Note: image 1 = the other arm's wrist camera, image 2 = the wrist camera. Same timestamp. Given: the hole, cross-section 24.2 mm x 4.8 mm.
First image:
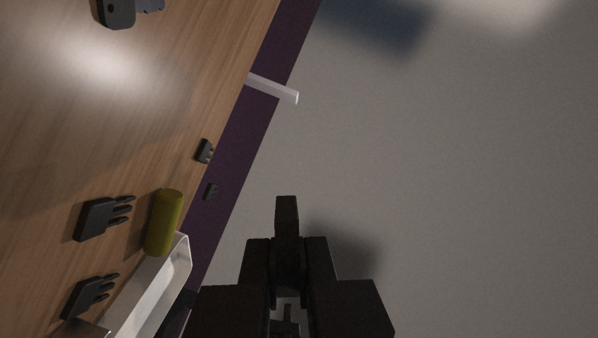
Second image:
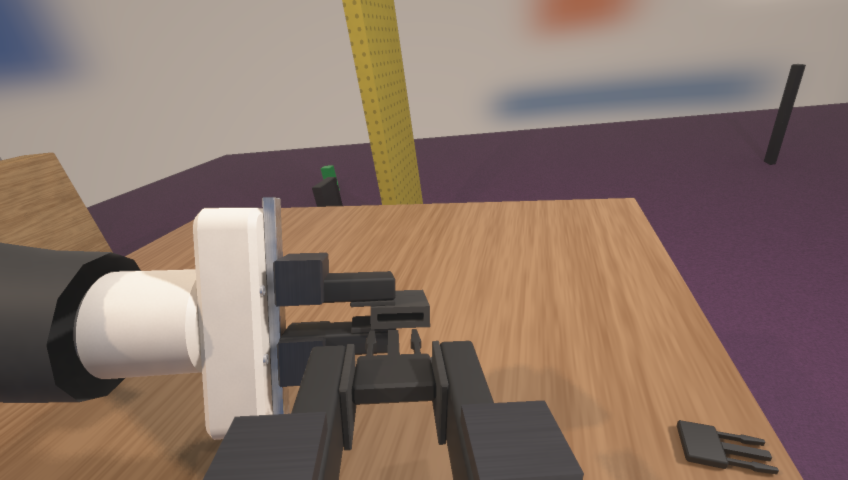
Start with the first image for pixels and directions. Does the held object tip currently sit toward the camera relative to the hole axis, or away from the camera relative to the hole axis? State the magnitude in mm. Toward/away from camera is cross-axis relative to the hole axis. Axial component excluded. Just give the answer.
3.9 mm toward
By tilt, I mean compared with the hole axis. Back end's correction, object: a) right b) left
a
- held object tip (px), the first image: (288, 317)
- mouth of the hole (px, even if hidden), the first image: (287, 276)
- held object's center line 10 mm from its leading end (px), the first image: (286, 331)
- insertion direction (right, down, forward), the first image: [-0.01, -0.96, -0.29]
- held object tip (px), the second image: (393, 333)
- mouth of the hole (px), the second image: (400, 317)
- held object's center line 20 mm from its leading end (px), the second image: (393, 355)
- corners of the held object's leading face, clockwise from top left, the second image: (369, 330), (416, 328), (416, 337), (369, 339)
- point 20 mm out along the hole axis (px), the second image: (401, 329)
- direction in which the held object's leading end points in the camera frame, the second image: [-0.08, -0.19, 0.98]
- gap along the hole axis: 24.4 mm
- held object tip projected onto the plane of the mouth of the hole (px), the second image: (392, 318)
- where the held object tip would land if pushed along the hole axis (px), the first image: (287, 281)
